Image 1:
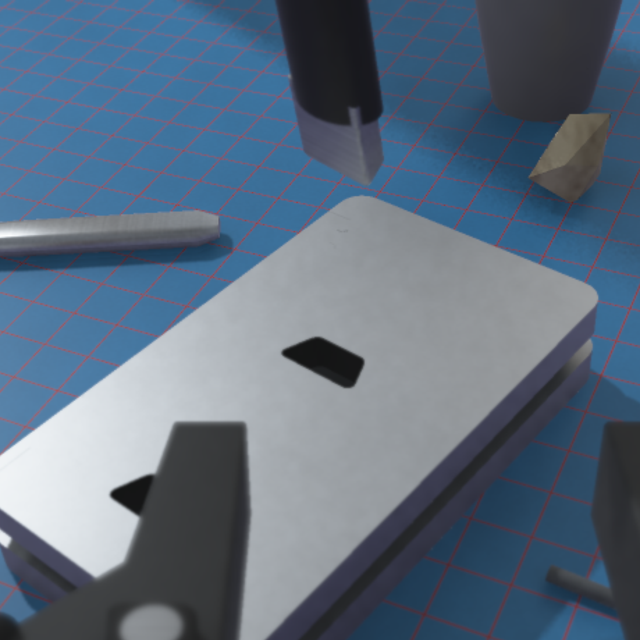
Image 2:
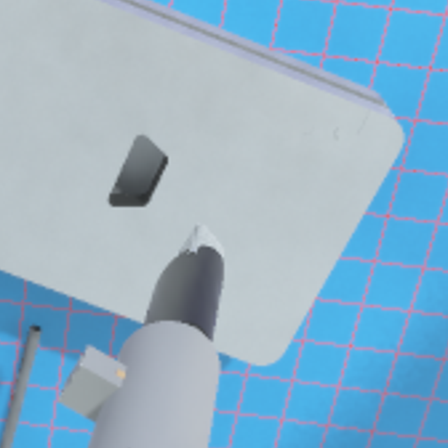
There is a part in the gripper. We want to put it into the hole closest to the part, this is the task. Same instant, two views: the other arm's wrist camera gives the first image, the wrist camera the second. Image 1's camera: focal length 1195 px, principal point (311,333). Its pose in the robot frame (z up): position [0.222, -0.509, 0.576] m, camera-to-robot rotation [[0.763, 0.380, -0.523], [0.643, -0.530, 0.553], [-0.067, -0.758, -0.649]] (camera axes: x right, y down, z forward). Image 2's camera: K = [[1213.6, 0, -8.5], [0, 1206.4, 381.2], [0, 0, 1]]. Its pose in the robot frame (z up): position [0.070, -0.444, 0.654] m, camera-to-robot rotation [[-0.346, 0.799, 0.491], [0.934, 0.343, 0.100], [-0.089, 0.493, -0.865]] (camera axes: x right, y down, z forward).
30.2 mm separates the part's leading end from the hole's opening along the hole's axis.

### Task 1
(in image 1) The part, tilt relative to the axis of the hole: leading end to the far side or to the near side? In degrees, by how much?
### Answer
far side, 7°
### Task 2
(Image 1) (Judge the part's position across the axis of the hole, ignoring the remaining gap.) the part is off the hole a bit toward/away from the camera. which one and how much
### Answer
away, 6 mm
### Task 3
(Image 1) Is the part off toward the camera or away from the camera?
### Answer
away from the camera
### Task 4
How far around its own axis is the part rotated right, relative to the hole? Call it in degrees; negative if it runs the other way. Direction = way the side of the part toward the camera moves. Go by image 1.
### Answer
-6
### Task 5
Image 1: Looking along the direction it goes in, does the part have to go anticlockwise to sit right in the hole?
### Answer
Yes
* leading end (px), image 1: (348,159)
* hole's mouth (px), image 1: (327,359)
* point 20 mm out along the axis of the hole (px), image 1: (318,250)
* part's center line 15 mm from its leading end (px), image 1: (332,67)
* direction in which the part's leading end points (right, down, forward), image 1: [0.16, 0.67, 0.73]
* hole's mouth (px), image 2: (140,175)
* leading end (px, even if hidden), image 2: (193,263)
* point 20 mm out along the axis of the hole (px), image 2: (142,220)
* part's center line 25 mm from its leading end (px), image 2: (176,332)
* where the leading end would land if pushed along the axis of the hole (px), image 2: (183,190)
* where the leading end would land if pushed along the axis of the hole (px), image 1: (358,330)
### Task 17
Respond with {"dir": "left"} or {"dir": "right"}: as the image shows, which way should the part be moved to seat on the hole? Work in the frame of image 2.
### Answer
{"dir": "left"}
